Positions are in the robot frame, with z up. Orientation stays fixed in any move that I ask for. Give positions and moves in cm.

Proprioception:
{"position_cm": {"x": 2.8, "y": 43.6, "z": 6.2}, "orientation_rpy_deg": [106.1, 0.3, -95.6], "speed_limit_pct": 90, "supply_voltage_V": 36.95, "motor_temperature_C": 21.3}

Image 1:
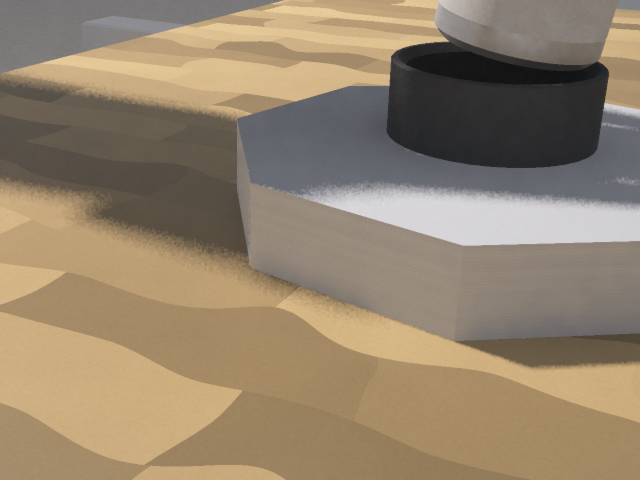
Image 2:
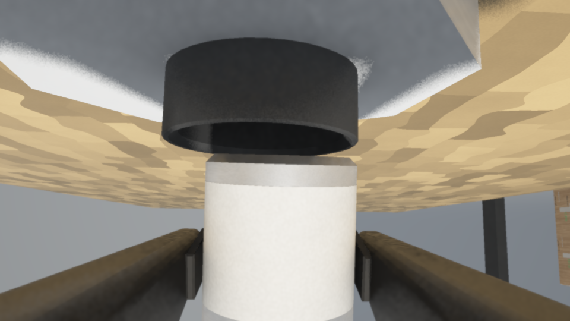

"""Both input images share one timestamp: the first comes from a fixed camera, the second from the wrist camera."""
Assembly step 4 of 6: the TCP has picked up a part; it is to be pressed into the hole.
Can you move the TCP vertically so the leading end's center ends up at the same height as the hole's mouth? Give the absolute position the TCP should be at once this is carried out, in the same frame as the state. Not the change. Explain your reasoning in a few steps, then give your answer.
Now at {"x": 2.8, "y": 43.6, "z": 6.2}
Move by {"x": 0.0, "y": 0.0, "z": -0.3}
x: 2.8 + 0.0 = 2.8
y: 43.6 + 0.0 = 43.6
z: 6.2 - 0.3 = 5.9
Answer: {"x": 2.8, "y": 43.6, "z": 5.9}
